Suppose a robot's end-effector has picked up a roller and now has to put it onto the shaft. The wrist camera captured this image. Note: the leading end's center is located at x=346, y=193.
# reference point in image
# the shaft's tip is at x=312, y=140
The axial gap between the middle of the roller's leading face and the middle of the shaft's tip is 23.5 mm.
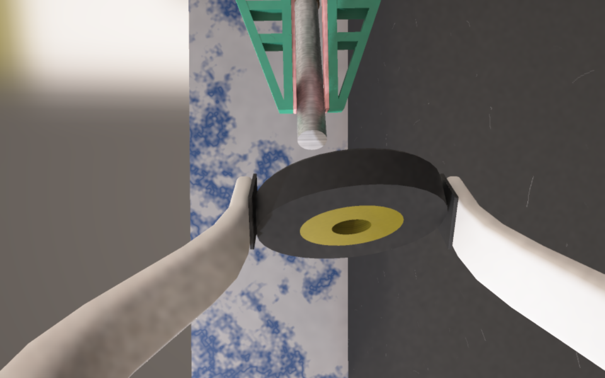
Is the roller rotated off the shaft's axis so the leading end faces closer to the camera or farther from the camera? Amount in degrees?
closer, 11 degrees
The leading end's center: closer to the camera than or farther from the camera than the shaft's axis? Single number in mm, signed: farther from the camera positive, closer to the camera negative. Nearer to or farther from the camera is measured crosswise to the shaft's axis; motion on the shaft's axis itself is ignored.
-5.8
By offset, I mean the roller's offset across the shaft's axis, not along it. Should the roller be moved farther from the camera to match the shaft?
Yes
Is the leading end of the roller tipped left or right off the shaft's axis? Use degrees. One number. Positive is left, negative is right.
+3
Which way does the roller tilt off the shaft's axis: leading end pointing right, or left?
left
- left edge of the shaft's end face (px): x=297, y=141
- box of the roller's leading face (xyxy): [254, 146, 439, 228]
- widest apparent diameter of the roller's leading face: 185 px
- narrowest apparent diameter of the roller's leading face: 79 px
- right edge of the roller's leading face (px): x=438, y=183
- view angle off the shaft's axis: 48 degrees
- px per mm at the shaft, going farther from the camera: 2.4
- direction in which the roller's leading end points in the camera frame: [-0.09, -0.90, 0.44]
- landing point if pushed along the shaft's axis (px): x=340, y=123
